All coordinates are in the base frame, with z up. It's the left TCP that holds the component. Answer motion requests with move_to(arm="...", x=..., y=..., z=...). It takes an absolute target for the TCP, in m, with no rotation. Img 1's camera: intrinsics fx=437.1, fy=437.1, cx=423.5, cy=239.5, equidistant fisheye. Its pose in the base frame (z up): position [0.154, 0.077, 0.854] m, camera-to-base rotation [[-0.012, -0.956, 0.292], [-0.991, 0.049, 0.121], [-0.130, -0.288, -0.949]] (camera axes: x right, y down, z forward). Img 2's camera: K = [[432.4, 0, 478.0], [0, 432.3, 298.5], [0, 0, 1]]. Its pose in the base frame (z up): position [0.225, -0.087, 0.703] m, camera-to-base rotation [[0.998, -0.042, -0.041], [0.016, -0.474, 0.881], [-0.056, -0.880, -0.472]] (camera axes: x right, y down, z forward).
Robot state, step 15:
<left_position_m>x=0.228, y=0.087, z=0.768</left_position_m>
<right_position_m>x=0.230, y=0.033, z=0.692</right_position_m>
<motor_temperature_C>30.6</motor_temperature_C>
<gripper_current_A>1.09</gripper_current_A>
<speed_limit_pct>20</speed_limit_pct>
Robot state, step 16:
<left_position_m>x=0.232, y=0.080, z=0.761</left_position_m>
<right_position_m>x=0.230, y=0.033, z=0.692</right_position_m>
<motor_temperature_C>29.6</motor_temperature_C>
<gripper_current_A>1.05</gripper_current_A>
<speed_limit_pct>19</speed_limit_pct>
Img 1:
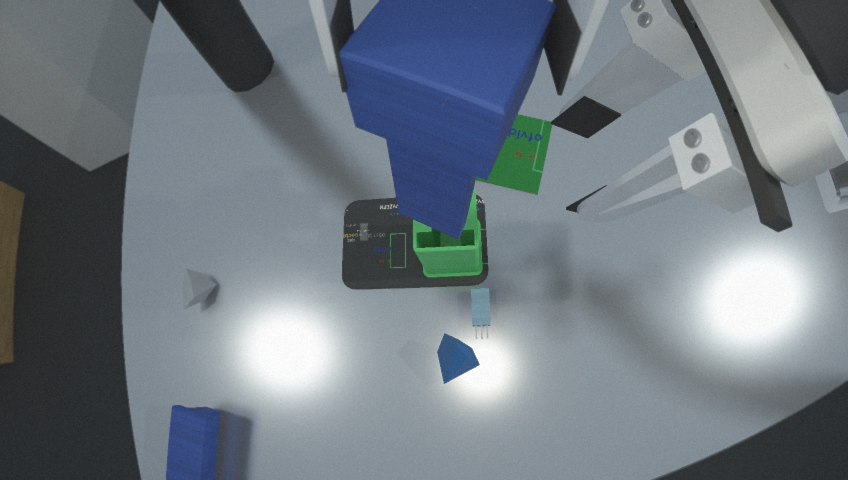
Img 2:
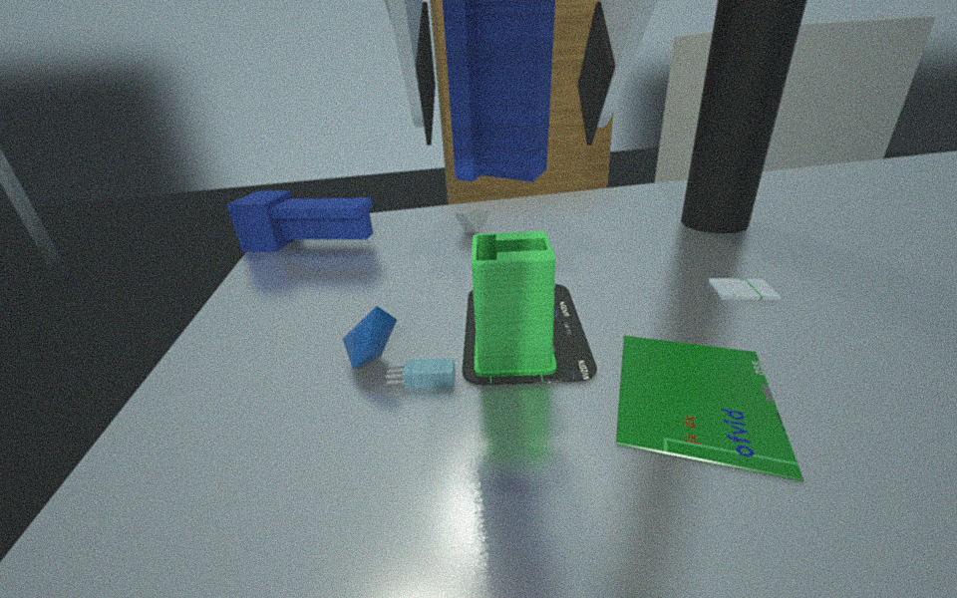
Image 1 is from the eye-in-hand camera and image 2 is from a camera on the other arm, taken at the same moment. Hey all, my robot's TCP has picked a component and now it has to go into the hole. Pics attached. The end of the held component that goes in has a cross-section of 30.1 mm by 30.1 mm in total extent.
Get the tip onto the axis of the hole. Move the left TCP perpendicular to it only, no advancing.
move_to(arm="left", x=0.234, y=0.081, z=0.761)
